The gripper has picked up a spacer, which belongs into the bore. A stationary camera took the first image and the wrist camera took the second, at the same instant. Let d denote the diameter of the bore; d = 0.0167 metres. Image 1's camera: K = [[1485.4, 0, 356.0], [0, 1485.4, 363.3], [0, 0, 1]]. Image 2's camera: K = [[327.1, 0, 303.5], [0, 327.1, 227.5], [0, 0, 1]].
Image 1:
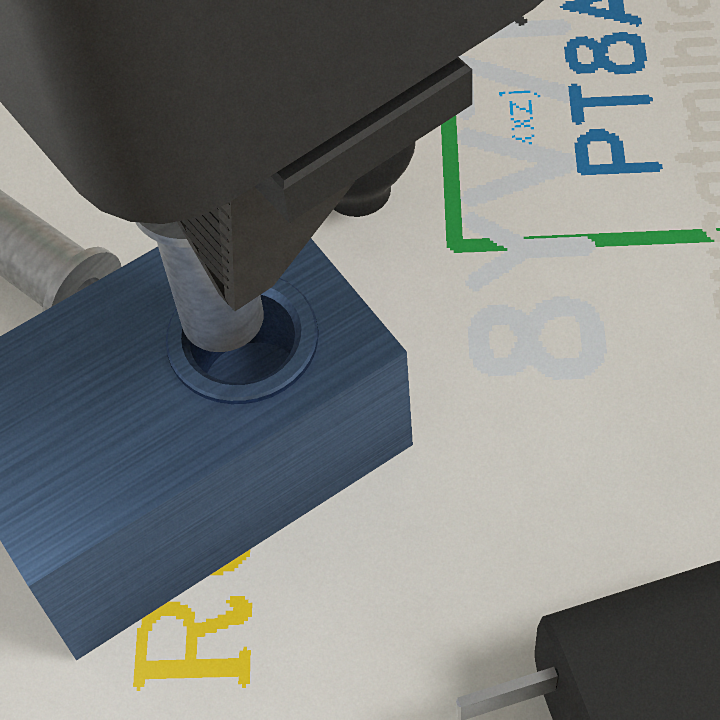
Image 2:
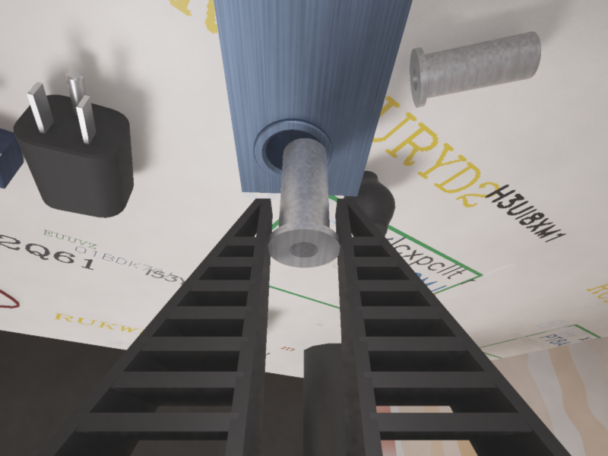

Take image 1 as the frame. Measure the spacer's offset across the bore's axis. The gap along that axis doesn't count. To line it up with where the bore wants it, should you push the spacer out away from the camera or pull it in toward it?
Pull in
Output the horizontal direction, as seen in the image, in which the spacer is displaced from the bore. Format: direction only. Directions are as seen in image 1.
left
